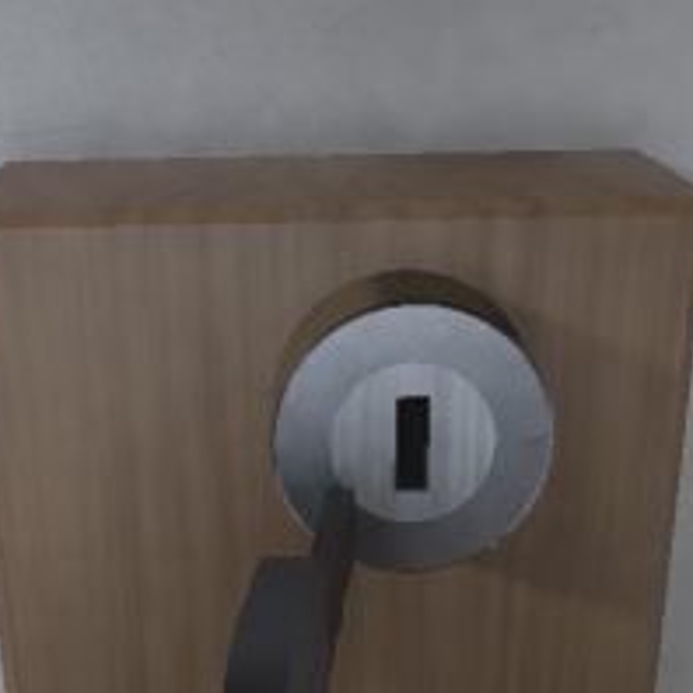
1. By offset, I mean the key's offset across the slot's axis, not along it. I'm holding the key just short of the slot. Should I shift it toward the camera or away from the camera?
I should shift it toward the camera.
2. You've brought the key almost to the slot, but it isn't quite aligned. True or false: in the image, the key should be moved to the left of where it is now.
False
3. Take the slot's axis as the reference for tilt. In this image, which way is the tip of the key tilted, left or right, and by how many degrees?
Right, 7 degrees
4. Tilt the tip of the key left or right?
Left
